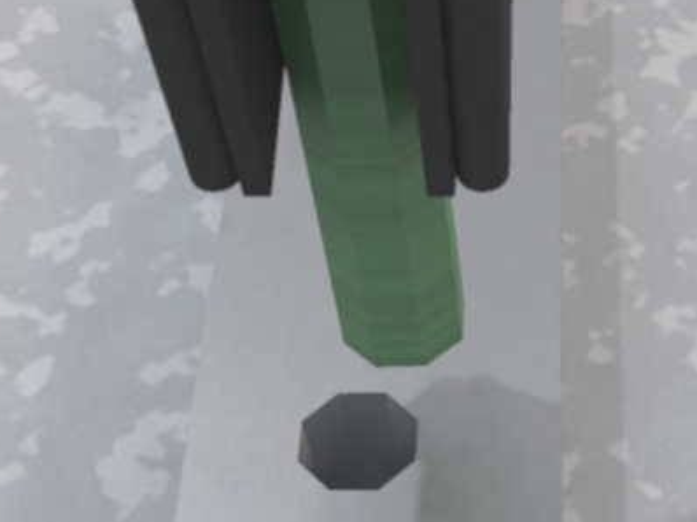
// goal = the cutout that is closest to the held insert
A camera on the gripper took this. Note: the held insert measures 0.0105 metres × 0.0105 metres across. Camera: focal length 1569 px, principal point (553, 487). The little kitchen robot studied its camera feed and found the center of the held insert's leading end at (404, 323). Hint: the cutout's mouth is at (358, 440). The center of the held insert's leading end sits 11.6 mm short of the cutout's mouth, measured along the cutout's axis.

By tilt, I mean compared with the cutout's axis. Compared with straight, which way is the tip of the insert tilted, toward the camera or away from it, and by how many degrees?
Toward the camera, 7.4°

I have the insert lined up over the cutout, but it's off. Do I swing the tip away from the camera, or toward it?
Away from the camera.

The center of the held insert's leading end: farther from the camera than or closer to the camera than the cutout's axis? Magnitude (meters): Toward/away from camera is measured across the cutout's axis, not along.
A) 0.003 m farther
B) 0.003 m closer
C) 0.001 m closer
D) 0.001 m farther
A

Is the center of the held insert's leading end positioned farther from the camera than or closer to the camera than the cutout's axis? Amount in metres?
0.003 m farther

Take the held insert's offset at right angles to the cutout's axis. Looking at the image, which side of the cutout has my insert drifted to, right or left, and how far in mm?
Right, 6 mm

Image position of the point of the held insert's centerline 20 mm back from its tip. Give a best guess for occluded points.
(374, 142)

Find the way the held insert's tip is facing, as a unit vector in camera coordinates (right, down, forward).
[0.05, 0.63, 0.77]

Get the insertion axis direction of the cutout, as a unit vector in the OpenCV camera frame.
[0.02, 0.53, 0.85]

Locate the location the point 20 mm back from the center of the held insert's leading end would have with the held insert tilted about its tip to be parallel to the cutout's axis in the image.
(379, 164)

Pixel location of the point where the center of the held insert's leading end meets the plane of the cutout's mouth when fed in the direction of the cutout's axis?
(416, 400)

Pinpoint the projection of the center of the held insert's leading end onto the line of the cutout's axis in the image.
(341, 366)
